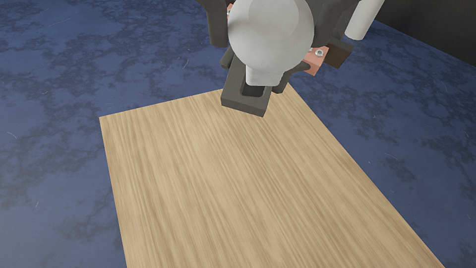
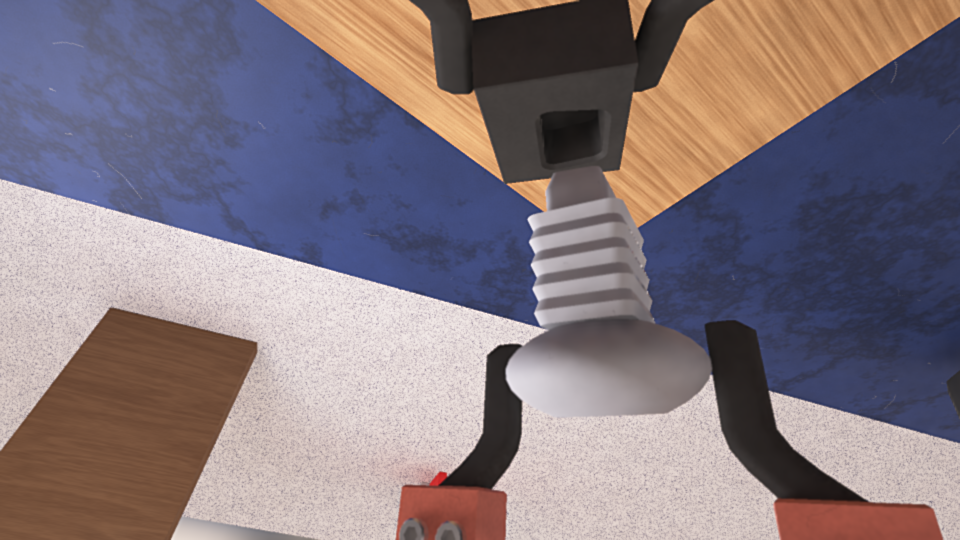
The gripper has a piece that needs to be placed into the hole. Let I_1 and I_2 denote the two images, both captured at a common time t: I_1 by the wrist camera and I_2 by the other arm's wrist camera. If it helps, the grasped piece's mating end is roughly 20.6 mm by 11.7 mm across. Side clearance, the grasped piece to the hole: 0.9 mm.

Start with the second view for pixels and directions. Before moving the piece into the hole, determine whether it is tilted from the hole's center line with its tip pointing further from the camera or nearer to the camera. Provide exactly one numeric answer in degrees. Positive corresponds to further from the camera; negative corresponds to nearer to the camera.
0

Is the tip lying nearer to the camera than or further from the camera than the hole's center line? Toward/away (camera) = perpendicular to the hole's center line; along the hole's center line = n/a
Nearer

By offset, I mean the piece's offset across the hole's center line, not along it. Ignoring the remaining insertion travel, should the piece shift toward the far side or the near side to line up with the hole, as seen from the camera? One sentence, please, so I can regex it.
It should shift toward the far side.

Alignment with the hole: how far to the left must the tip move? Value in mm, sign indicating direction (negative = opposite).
1

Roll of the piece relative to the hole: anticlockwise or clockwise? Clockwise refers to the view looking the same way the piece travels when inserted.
Anticlockwise

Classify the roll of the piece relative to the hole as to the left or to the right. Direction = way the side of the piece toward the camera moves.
Left
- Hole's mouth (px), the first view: (255, 80)
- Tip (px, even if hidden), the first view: (260, 69)
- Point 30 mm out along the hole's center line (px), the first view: (261, 55)
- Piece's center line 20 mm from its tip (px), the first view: (264, 51)
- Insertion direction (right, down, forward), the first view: [-0.02, 0.20, 0.98]
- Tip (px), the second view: (584, 183)
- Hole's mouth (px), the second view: (573, 141)
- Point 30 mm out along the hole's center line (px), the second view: (586, 271)
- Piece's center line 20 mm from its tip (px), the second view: (594, 275)
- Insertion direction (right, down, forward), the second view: [-0.04, -0.96, 0.29]
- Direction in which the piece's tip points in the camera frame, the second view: [-0.04, -0.96, 0.29]
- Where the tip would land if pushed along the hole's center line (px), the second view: (579, 135)
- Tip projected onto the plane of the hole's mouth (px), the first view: (258, 78)

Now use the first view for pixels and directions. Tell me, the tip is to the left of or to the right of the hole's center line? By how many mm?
1 mm right
